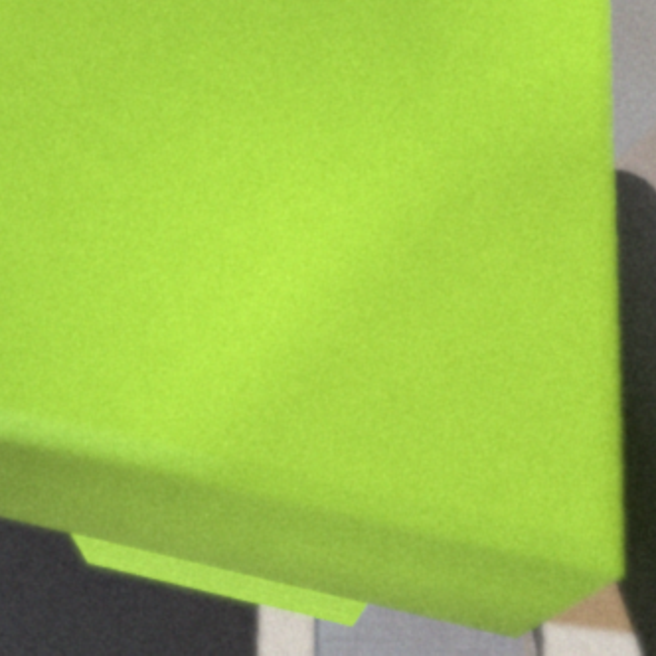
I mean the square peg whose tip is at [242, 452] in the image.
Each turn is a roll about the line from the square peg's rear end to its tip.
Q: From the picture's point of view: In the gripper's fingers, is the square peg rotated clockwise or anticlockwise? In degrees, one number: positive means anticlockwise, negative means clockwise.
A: -11
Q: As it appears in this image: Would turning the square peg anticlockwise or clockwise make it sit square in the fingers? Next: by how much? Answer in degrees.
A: Anticlockwise, 11 deg
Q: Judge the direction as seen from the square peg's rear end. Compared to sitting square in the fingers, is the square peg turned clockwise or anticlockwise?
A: Clockwise
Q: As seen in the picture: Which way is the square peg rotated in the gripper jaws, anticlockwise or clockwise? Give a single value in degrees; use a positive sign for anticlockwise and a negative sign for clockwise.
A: -11
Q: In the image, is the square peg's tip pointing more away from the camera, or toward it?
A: Away
